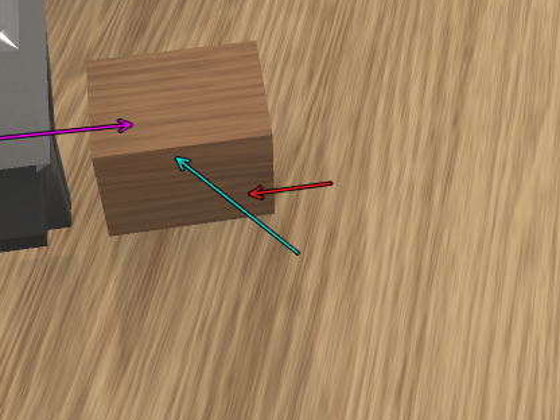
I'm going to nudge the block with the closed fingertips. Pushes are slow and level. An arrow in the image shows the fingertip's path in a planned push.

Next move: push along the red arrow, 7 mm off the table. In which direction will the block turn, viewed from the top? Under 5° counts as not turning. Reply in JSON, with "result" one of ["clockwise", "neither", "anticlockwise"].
{"result": "clockwise"}
